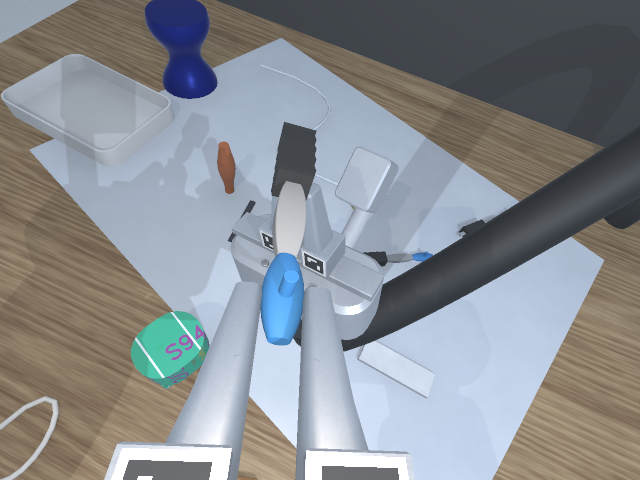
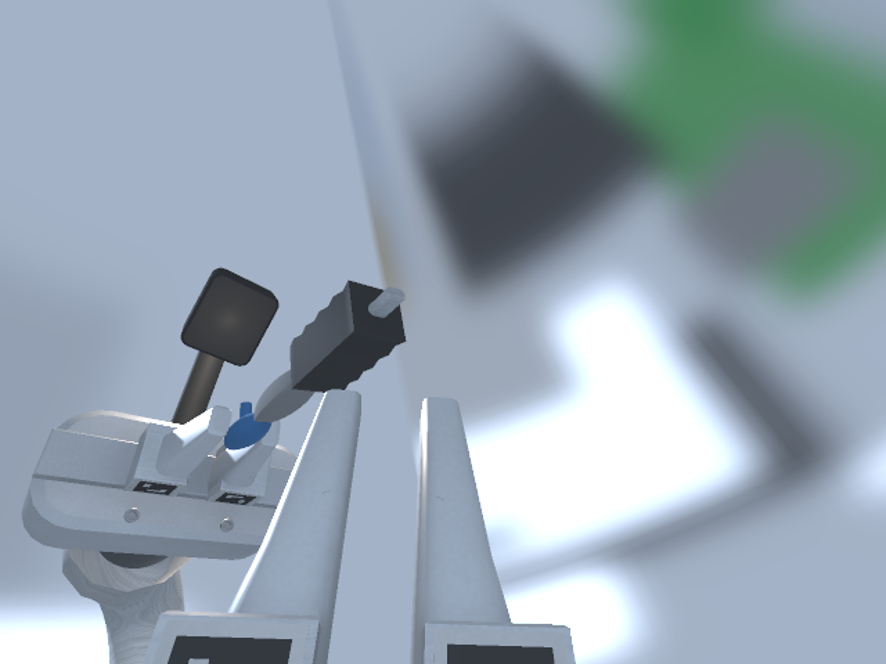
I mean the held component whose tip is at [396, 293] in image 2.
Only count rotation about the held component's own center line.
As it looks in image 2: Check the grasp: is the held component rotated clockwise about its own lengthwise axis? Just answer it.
no
